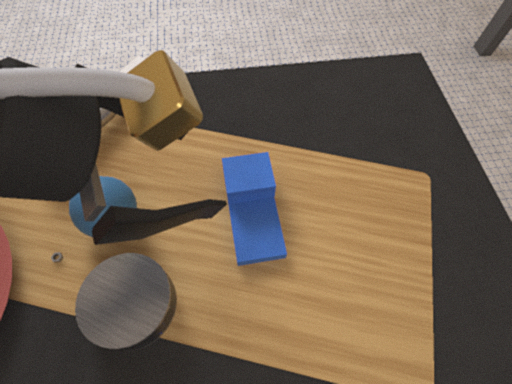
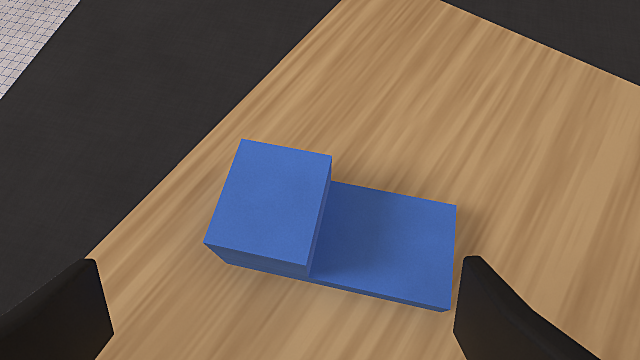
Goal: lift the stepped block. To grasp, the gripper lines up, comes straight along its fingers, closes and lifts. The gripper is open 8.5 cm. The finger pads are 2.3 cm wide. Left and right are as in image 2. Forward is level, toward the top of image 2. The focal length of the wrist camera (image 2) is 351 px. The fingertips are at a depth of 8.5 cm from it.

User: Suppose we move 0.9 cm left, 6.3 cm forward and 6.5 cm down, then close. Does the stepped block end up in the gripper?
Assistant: Yes.

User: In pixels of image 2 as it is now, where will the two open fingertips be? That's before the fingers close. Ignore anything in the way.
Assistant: (196, 181) and (371, 179)

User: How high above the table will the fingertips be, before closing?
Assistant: 3.2 cm
